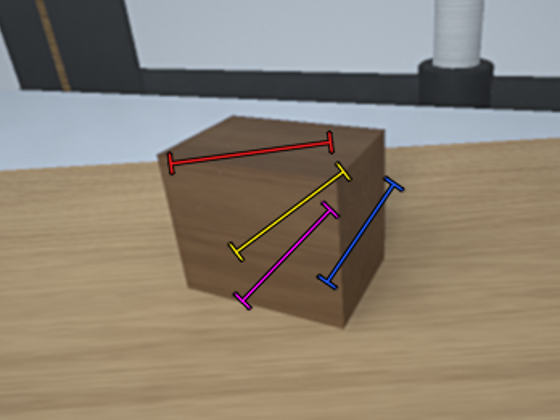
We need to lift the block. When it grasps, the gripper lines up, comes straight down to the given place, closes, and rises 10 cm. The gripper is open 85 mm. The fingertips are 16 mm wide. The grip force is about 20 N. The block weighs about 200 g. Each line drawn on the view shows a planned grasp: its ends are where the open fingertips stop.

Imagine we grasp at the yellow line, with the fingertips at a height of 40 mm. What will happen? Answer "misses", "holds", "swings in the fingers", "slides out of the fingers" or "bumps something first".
holds
